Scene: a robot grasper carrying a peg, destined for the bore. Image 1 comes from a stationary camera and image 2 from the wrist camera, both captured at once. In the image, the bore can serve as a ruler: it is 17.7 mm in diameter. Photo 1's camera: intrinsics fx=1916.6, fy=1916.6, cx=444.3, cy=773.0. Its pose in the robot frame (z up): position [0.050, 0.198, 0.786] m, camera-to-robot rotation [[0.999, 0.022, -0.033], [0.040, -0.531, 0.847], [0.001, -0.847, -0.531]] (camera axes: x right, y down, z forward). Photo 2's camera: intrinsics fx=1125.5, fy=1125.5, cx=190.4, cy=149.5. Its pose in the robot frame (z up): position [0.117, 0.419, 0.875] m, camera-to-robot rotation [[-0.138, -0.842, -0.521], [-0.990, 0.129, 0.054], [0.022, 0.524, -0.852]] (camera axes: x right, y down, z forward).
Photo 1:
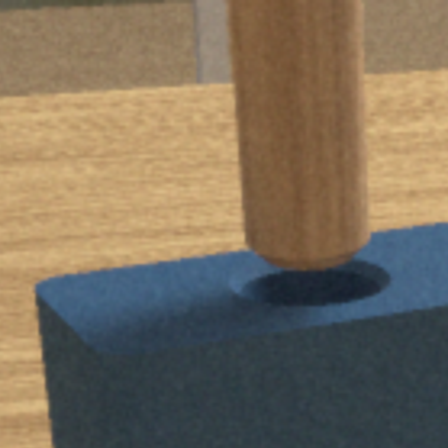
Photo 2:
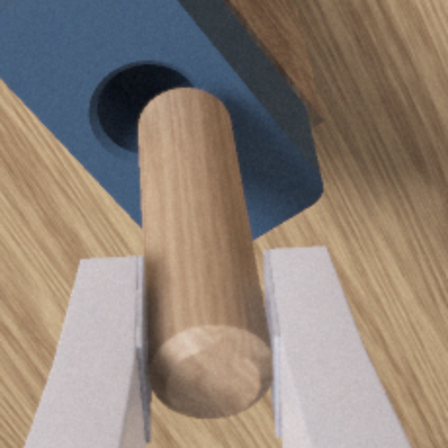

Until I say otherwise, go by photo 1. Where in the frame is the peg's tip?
(308, 254)
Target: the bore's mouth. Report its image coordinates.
(310, 279)
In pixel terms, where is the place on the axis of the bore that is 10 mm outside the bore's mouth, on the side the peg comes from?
(307, 200)
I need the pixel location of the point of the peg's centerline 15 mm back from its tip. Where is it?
(301, 129)
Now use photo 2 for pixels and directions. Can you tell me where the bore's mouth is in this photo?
(149, 114)
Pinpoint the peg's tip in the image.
(183, 122)
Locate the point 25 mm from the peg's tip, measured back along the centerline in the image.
(193, 209)
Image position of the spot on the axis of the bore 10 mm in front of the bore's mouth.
(148, 145)
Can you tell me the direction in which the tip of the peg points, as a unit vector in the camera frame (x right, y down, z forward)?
[-0.06, -0.53, 0.85]
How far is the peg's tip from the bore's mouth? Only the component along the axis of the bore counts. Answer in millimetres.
5.1 mm
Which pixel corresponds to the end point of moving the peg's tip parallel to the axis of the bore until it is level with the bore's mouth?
(183, 107)
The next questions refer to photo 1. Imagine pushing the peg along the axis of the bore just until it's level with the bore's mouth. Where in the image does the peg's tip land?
(309, 294)
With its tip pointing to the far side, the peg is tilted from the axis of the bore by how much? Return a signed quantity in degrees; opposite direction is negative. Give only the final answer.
2.1
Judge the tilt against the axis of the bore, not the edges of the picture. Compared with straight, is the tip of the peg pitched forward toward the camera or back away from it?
The tip is pitched back away from the camera.
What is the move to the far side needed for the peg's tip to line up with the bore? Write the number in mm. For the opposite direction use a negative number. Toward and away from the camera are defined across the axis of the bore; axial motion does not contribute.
5.9
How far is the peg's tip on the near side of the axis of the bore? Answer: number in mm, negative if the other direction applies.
5.9
